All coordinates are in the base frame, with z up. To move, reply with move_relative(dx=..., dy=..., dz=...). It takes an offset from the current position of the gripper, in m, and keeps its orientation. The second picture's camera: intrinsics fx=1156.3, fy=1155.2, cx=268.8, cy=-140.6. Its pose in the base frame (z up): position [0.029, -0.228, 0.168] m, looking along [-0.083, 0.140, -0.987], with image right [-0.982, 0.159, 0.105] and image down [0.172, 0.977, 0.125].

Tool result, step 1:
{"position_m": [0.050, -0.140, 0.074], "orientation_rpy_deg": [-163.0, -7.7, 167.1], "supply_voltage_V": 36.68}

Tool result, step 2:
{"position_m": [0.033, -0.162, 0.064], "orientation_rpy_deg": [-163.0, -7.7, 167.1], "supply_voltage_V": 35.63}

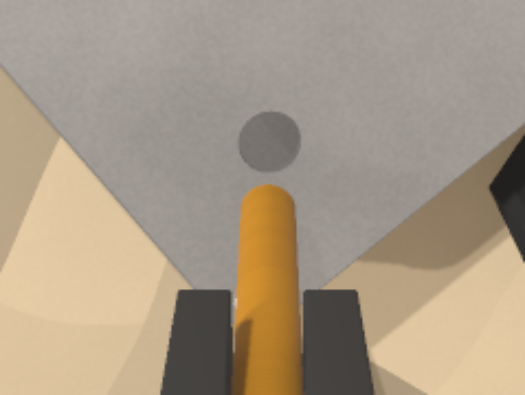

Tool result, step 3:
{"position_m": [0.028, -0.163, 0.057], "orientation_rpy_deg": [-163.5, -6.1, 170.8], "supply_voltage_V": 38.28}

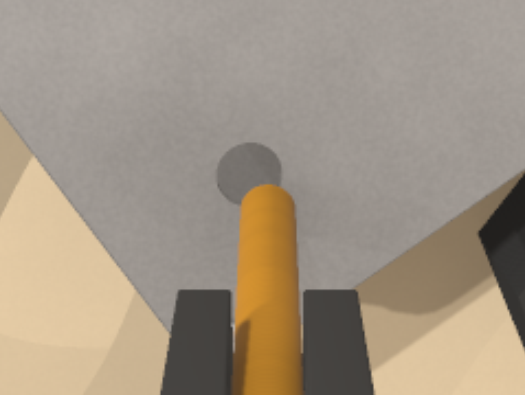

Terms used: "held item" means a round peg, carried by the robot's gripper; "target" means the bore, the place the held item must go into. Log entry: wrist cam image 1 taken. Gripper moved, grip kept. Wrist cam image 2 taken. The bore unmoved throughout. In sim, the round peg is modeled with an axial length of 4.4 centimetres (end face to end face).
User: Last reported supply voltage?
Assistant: 38.28 V

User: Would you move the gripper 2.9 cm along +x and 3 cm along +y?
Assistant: move_relative(dx=0.029, dy=0.030, dz=0.000)
